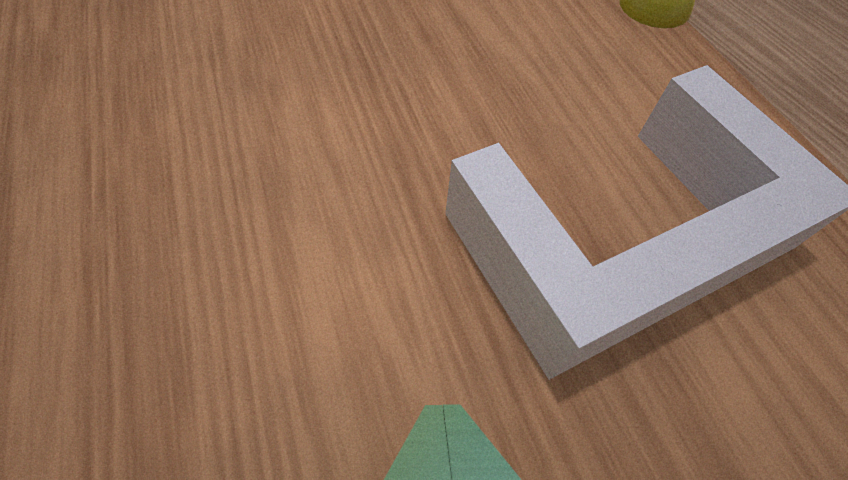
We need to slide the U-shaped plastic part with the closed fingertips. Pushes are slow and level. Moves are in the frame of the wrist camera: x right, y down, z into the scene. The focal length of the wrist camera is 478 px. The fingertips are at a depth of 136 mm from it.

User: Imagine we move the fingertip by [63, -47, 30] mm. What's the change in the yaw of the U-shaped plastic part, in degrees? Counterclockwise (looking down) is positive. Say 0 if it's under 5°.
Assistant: 0

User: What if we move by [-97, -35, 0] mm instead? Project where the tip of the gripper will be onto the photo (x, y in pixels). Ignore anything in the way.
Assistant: [102, 301]

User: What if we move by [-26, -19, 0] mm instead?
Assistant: [351, 358]

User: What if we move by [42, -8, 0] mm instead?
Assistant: [588, 396]
